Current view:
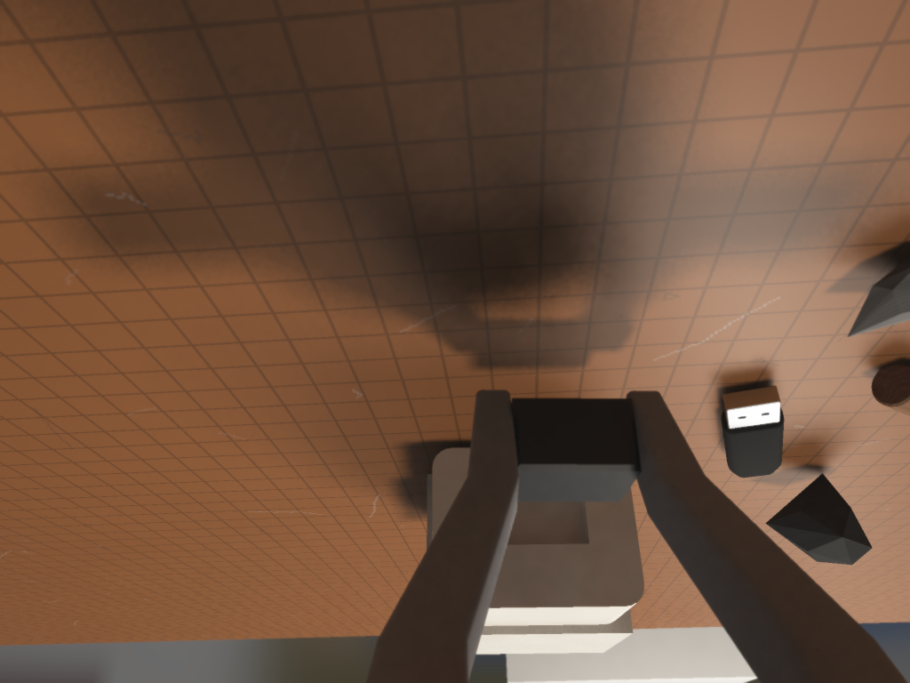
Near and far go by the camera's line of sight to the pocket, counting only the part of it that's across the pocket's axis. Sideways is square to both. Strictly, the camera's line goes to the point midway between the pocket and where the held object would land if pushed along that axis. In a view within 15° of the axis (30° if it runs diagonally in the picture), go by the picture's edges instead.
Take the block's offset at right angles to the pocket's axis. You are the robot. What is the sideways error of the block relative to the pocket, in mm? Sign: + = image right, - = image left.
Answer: +1.2 mm

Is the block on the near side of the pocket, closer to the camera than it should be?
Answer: Yes
